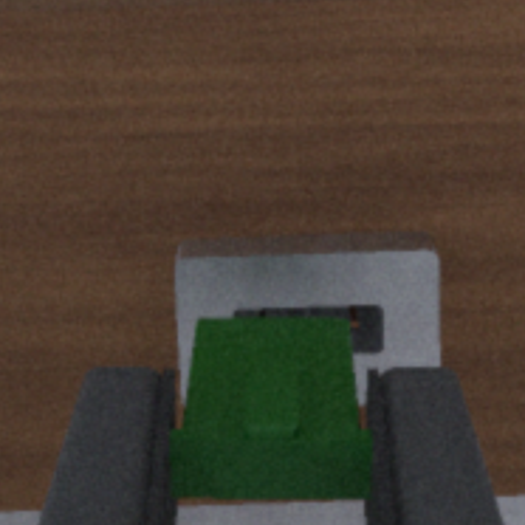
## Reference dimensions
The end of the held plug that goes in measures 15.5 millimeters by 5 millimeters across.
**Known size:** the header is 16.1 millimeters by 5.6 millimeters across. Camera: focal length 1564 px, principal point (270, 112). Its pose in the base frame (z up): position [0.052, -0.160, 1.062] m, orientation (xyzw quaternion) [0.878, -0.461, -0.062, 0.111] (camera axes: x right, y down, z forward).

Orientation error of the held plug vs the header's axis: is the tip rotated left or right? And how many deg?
0°
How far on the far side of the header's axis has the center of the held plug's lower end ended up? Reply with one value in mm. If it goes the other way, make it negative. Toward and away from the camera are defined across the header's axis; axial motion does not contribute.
-3
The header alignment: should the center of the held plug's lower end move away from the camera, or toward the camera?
Away
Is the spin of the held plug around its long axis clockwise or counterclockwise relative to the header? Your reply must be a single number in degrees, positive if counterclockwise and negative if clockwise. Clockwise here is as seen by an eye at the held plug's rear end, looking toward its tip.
-2
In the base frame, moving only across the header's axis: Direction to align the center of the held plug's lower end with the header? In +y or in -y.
-y
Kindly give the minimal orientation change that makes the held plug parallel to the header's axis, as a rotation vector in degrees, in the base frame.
[0, 0, 0]
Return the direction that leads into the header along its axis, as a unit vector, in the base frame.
[0.00, 0.00, -1.00]
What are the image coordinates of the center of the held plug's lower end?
(272, 339)
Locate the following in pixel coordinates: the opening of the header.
(308, 331)
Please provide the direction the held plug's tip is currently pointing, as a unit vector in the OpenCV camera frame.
[0.01, -0.25, 0.97]
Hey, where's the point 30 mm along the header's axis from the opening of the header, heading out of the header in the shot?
(314, 462)
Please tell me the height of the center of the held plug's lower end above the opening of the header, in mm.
9 mm
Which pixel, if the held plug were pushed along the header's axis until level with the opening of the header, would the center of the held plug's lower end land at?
(273, 308)
